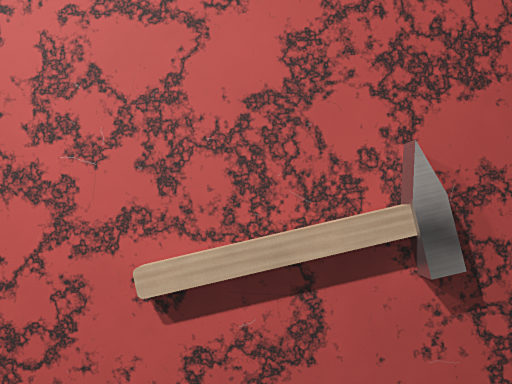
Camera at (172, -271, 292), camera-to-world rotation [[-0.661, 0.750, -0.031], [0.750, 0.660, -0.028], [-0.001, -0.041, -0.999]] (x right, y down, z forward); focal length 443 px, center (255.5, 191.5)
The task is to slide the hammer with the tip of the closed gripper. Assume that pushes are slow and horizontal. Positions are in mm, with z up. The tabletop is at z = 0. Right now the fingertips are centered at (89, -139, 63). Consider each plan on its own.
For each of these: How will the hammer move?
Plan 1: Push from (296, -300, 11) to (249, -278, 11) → It slides along with almost no turn.
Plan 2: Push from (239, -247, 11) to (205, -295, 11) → It slides, and turns clockwise by about 15° (seen from above).
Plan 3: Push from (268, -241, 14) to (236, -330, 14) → It slides, and turns clockwise by about 15° (seen from above).
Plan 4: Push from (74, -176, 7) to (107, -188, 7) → It slides along with almost no turn.
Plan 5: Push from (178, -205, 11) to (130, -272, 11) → It slides, and turns clockwise by about 45° (seen from above).
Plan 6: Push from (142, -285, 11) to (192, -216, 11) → It slides, and turns counterclockwise by about 25° (seen from above).
